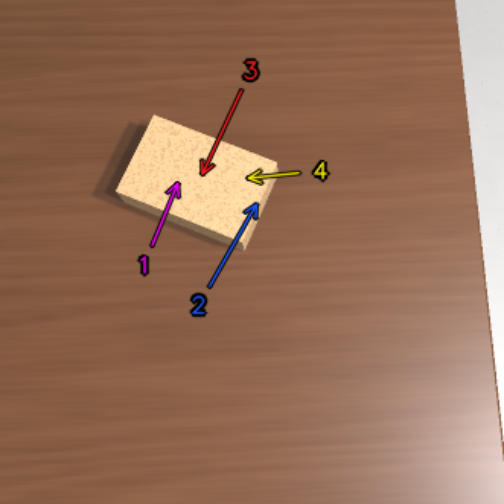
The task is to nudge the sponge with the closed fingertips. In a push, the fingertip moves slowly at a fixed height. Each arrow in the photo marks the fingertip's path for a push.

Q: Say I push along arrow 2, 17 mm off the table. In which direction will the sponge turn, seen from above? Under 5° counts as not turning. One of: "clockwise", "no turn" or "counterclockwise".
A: counterclockwise

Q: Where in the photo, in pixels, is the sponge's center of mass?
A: [199, 183]

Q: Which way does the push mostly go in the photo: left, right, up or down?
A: up

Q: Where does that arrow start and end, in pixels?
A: From [209, 286] to [256, 204]
